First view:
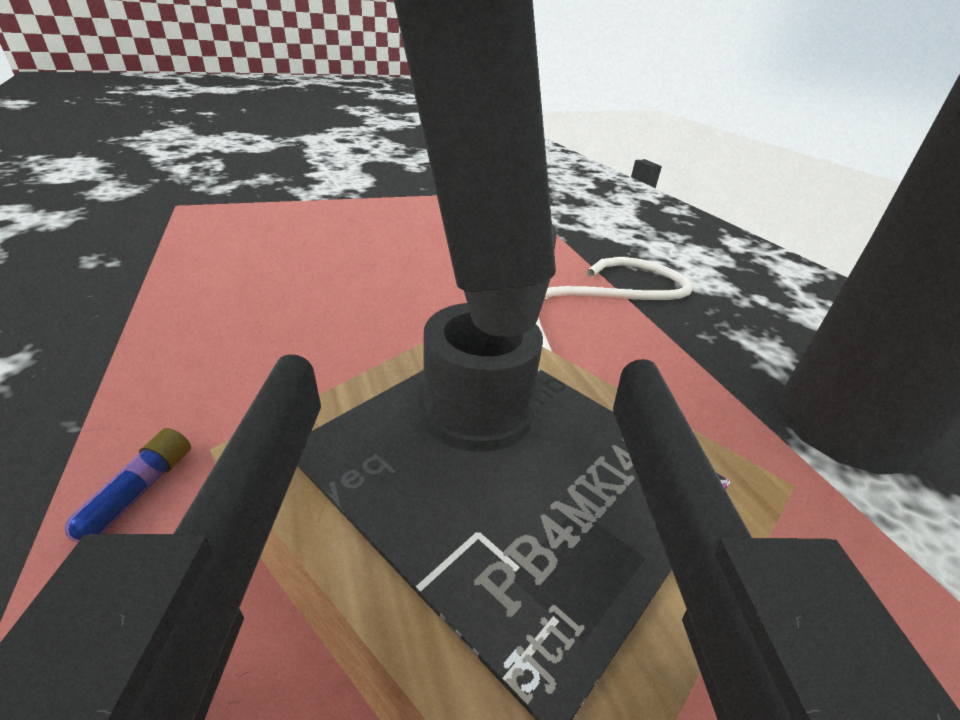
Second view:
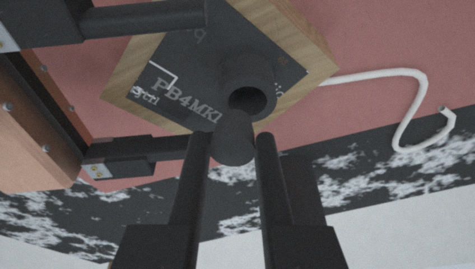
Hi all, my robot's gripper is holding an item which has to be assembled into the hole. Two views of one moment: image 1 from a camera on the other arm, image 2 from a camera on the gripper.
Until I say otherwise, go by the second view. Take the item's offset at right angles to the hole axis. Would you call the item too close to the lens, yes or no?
No
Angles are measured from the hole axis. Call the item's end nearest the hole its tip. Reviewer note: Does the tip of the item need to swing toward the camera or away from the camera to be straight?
The tip needs to swing 6° toward the camera.
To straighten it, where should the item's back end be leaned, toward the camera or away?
It should be leaned away from the camera.
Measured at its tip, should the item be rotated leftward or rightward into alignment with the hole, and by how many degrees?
Leftward, 5°
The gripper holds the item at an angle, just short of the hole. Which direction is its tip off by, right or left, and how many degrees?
Right, 5 degrees
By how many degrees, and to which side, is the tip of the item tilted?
5° to the right
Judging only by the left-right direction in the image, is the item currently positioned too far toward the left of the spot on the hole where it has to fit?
Yes
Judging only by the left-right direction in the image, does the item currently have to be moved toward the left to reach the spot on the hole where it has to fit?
No
